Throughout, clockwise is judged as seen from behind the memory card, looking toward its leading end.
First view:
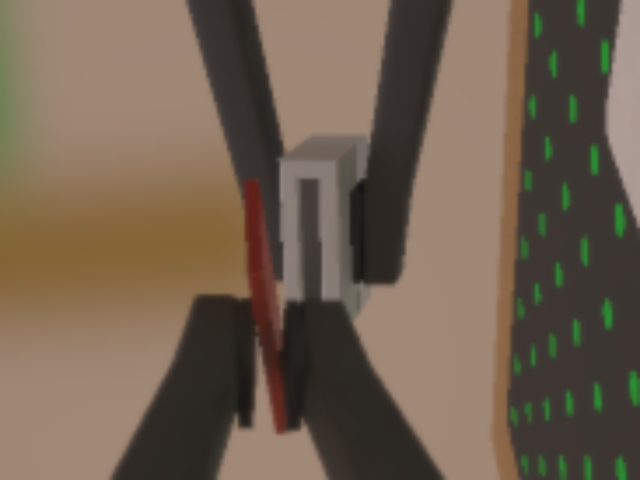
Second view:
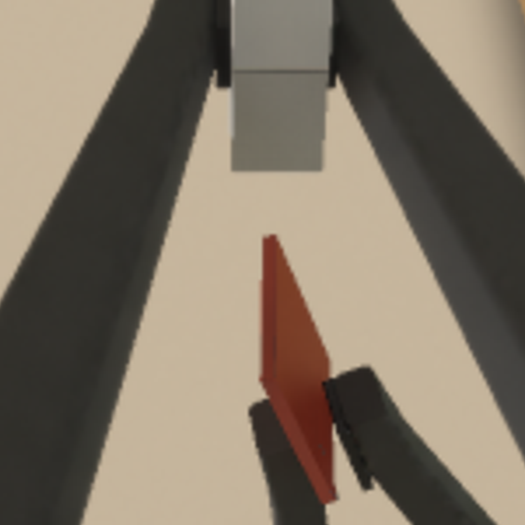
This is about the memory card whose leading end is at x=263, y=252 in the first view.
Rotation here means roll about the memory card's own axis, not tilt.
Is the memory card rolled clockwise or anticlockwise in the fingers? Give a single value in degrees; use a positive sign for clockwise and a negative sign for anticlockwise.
-12.5
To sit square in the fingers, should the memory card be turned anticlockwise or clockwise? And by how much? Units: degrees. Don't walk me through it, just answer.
Clockwise, 12.5°
